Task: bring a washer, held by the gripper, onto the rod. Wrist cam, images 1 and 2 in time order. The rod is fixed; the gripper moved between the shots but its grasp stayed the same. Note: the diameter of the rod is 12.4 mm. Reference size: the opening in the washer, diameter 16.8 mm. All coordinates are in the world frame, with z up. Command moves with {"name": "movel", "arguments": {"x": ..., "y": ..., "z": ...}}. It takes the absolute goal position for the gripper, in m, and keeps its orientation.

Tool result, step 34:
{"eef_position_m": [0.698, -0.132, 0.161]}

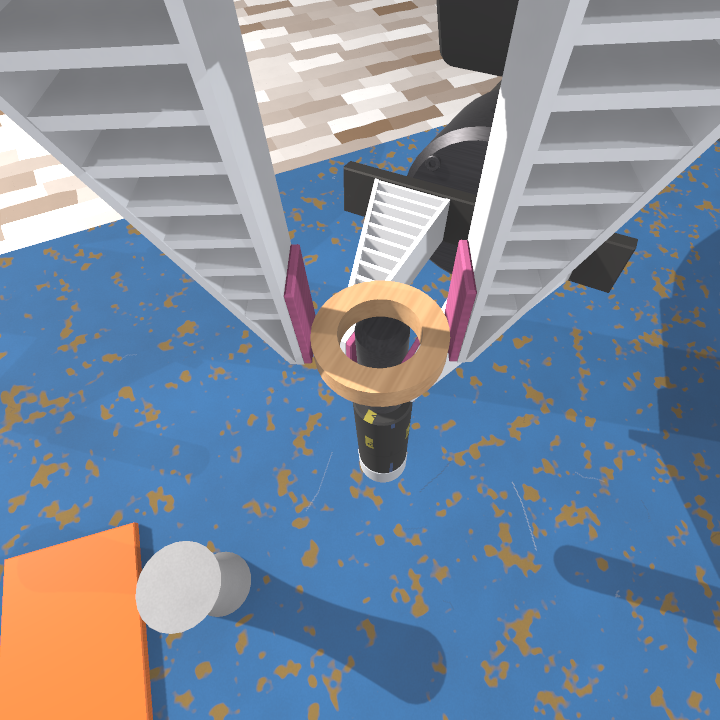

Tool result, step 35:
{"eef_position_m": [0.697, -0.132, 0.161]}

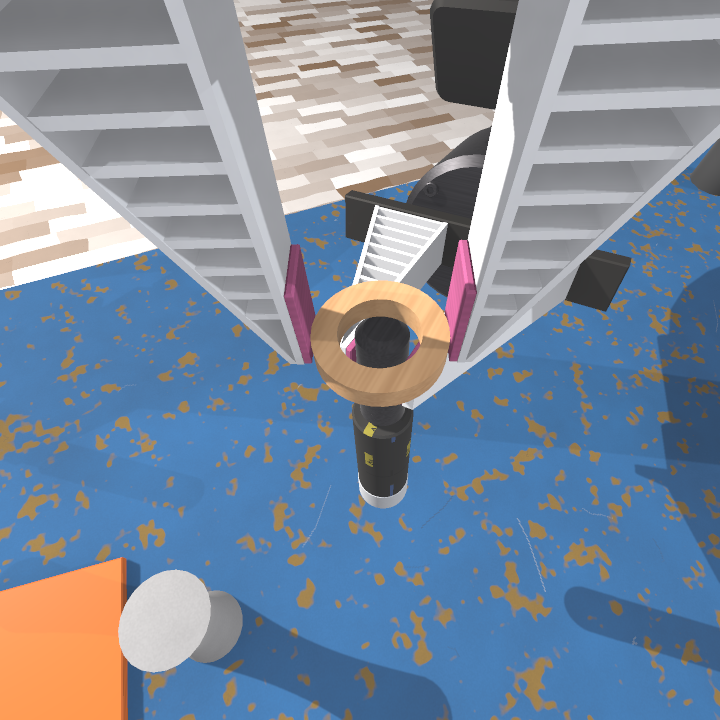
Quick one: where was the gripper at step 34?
[0.698, -0.132, 0.161]
